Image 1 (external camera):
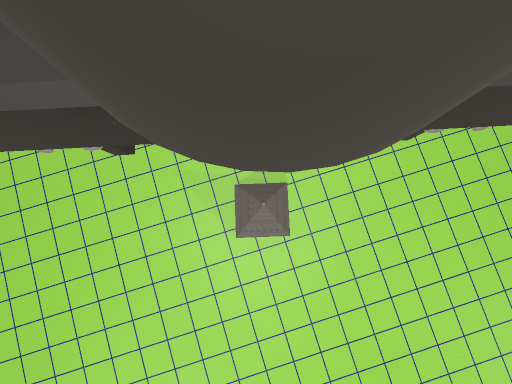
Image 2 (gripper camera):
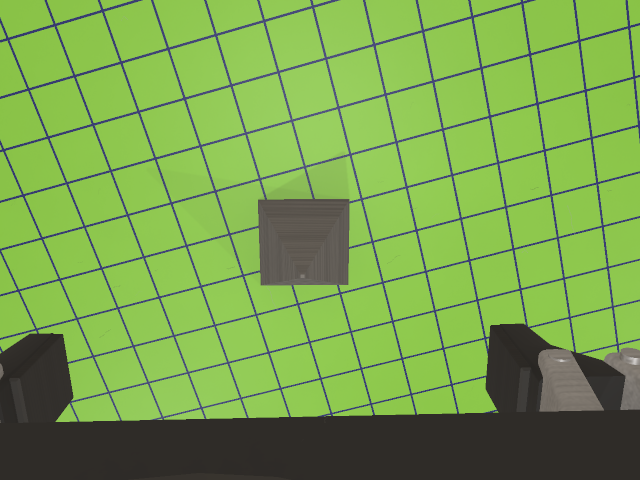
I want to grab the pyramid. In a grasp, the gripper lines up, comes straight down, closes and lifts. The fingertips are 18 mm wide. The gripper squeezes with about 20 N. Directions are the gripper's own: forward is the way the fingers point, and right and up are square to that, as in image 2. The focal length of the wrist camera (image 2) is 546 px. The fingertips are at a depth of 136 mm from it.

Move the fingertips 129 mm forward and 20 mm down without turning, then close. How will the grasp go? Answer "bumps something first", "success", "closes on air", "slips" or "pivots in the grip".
success
